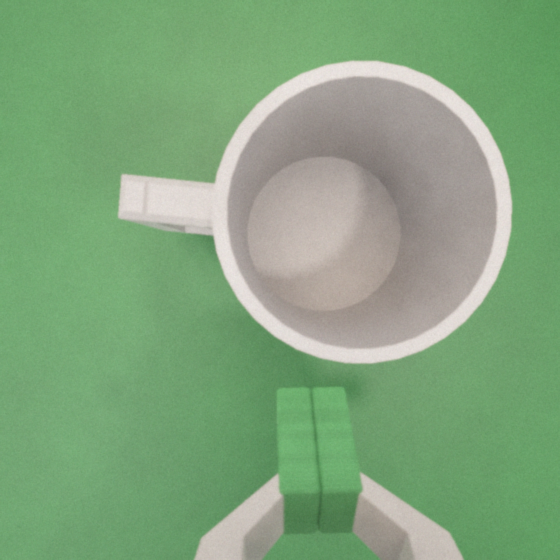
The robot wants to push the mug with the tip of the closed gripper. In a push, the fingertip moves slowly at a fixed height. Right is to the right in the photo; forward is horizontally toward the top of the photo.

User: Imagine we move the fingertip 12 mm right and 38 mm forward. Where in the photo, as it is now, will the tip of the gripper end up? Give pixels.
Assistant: (351, 283)

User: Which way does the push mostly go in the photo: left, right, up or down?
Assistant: up

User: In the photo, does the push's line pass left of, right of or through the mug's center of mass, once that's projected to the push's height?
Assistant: Right of it

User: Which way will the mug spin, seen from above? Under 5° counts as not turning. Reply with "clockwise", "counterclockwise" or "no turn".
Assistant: counterclockwise
